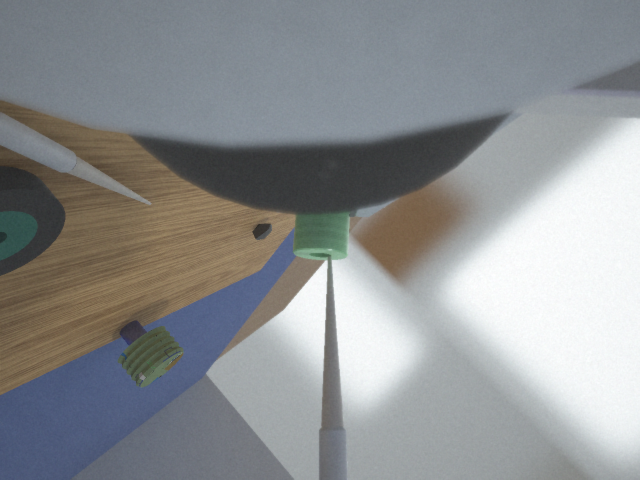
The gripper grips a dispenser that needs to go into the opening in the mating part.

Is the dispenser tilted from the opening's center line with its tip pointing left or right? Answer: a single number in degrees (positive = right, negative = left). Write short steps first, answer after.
Tip at (329, 256)
50 mm back along its center line: (332, 410)
If it were straight, that would be at (320, 407)
The difference has a component of 10.7 px right
At about 3.19 px/mm, that's 10.7 / 3.19 = 3.4 mm
Its rear end leans asin(3.4 / 50) = 4° that way, so its tip points left
Final answer: -4

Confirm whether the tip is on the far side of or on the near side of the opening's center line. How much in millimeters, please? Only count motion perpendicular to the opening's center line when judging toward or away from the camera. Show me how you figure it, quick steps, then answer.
Tip at (329, 256), opening at (320, 255)
Gap along the axis ≈ 0.3 mm
Pushed straight in, it lands at (329, 256)
Its miss has a component of 0.4 px to the far side
Scale that way ≈ 0.56 px/mm
Offset = 0.4 / 0.56 = 0.7 mm
Final answer: far side, 0.7 mm

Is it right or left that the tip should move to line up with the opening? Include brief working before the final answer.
Tip at (329, 256), opening at (320, 255)
Gap along the axis ≈ 0.3 mm
Pushed straight in, it lands at (329, 256)
Its miss has a component of 9.5 px right
Scale that way ≈ 2.82 px/mm
Offset = 9.5 / 2.82 = 3.4 mm
Final answer: left

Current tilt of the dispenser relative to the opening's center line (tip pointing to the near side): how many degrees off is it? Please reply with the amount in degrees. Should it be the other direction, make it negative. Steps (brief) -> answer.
If it were straight, the dispenser would be seen about 79° from end-on
It's seen about 69° from end-on
Its rear end leans 79 - 69 = 10° to the near side, so its tip points to the far side
Final answer: -10

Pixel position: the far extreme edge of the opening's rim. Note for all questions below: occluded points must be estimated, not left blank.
(320, 257)

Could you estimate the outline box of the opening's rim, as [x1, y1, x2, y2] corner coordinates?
[309, 252, 331, 257]

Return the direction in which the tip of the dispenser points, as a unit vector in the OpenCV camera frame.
[-0.01, -0.91, 0.41]

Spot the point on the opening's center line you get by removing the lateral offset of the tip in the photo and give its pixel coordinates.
(320, 255)
